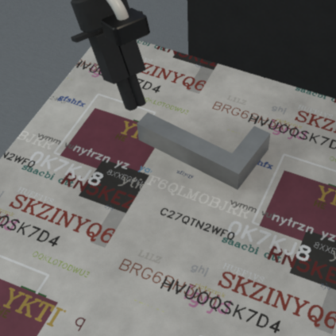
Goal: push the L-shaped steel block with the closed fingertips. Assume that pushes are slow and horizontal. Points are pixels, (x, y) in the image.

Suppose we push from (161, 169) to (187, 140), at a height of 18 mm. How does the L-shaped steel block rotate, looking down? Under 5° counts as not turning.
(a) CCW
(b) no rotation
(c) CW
c
